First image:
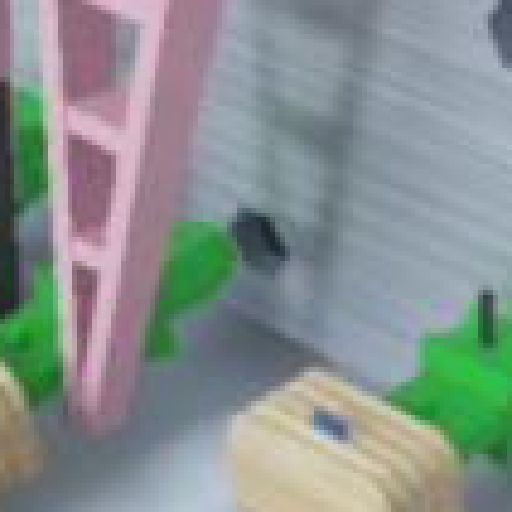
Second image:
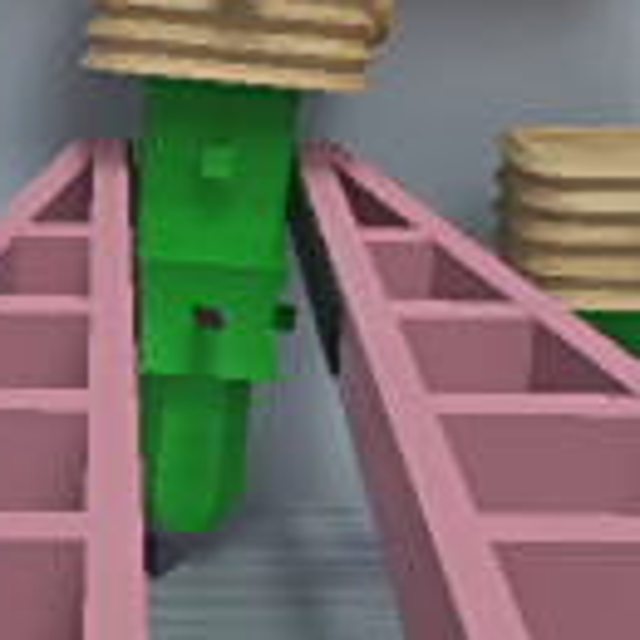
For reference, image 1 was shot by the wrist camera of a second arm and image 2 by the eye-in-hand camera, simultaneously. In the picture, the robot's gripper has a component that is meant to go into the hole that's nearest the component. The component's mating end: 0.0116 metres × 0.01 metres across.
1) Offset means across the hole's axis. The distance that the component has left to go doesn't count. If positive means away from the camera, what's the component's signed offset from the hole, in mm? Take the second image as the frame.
+1.3 mm
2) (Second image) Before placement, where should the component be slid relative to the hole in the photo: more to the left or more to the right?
It should be slid more to the left.
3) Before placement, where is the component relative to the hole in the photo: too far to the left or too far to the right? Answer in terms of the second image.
It's too far to the right.
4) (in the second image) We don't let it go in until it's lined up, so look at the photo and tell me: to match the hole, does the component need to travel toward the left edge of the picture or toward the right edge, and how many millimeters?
Toward the left edge, 4.9 mm
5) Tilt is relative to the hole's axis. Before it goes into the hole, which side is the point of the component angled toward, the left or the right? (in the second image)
It's angled toward the left.
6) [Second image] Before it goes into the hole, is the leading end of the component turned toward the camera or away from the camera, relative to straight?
toward
